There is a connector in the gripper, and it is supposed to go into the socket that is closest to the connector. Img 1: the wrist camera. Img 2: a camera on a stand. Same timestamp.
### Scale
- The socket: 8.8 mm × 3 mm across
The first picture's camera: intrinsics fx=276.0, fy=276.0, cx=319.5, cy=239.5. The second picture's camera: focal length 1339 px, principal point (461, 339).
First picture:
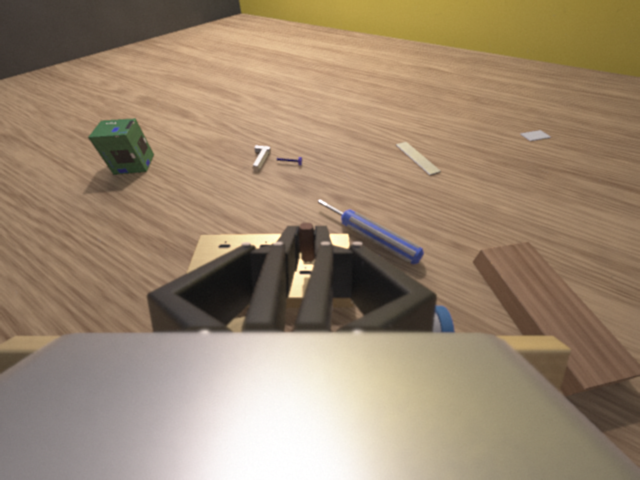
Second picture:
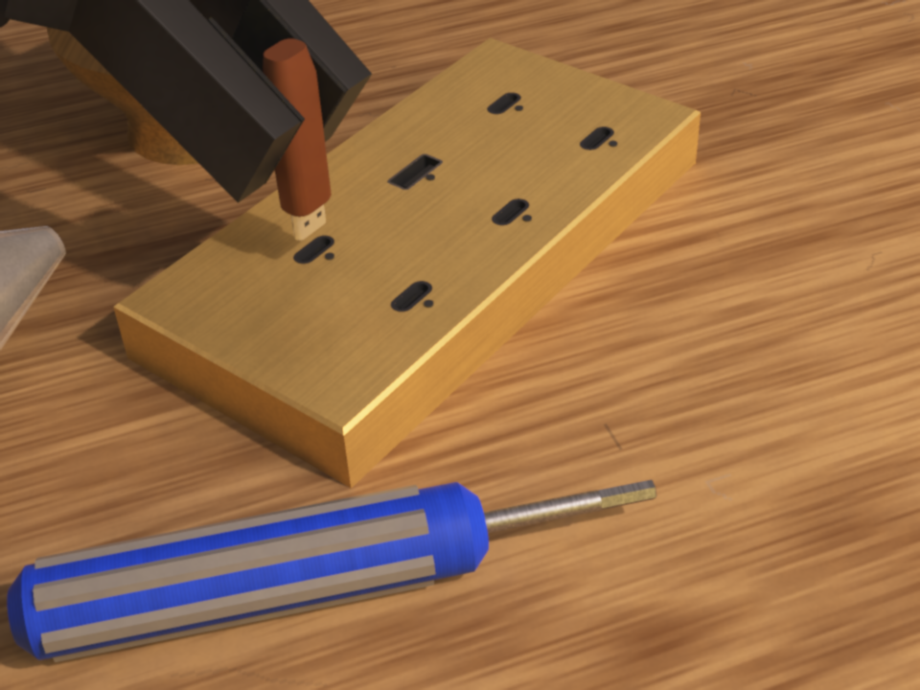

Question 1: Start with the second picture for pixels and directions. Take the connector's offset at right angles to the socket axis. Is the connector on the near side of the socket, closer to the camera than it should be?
Yes
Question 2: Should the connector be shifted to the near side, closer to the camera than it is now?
No
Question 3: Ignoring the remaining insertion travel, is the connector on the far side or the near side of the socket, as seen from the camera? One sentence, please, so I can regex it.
It is on the near side.
